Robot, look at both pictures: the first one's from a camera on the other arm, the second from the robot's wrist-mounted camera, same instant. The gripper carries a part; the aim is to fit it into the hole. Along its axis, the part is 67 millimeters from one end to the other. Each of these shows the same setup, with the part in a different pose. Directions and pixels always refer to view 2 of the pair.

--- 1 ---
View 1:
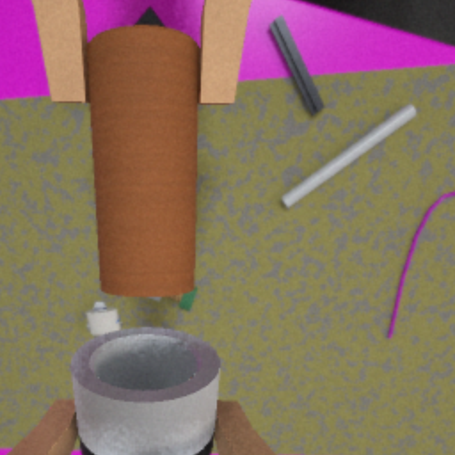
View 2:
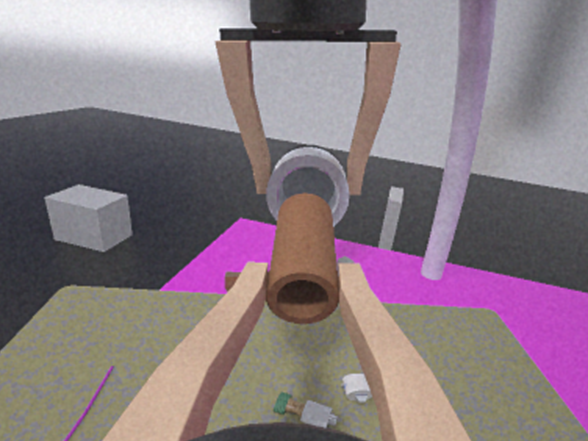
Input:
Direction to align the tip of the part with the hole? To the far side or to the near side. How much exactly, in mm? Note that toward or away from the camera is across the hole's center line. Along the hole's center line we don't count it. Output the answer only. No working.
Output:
Near side, 4.8 mm

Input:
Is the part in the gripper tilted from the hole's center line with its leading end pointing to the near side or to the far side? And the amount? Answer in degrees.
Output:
Near side, 9.8°

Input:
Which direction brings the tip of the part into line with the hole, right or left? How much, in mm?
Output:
Right, 0.3 mm
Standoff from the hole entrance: 24.5 mm

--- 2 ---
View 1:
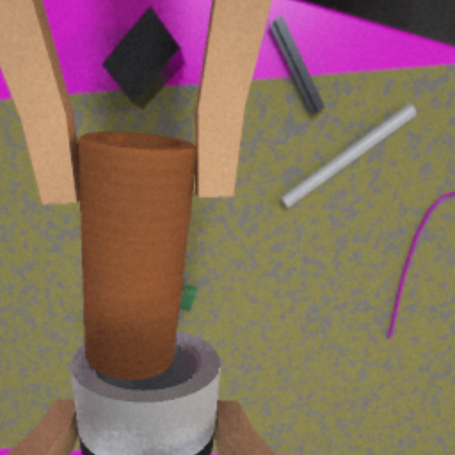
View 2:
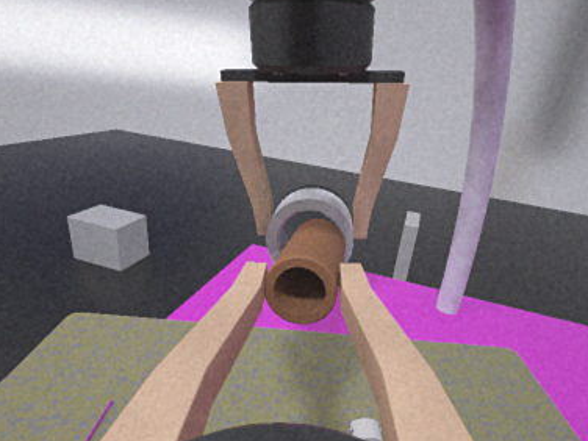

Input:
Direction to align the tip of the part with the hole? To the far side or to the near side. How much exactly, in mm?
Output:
Near side, 0.3 mm

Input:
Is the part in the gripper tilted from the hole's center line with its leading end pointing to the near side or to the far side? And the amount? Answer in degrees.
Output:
Far side, 4.2°

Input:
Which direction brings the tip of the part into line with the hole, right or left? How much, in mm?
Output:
Left, 5.7 mm
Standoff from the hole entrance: 1.9 mm

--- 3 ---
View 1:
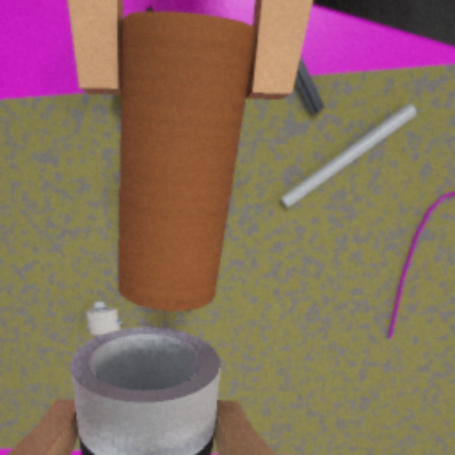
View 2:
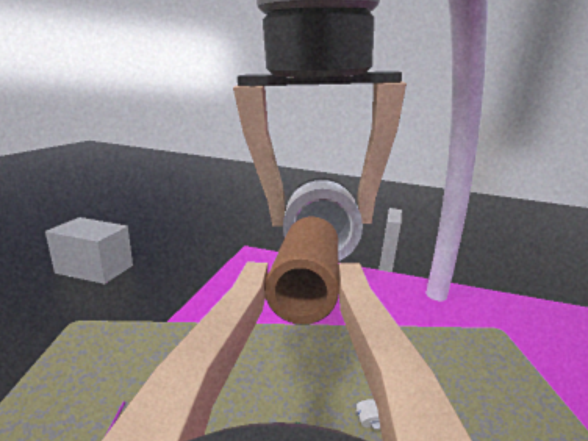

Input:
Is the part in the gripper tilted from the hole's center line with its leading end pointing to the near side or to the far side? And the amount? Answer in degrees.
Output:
Far side, 3.4°

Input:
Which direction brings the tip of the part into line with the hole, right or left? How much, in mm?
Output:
Right, 6.9 mm
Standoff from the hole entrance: 26.0 mm

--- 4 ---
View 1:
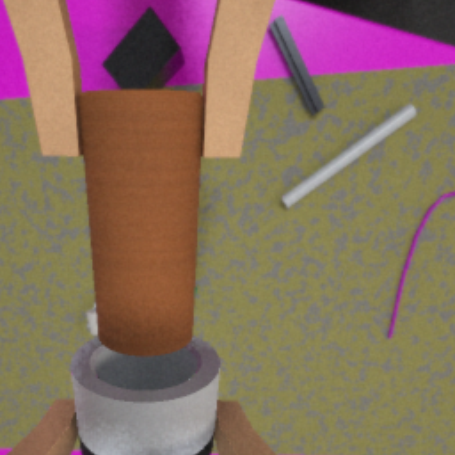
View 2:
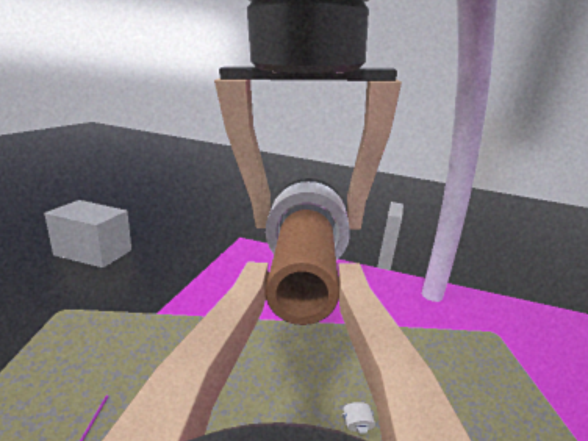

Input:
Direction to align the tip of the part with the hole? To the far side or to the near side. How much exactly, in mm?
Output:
Far side, 3.4 mm

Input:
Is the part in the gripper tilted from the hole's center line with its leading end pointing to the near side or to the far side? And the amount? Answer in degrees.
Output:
0.0°

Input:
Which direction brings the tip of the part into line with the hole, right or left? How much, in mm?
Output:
Right, 0.5 mm
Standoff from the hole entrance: 11.8 mm
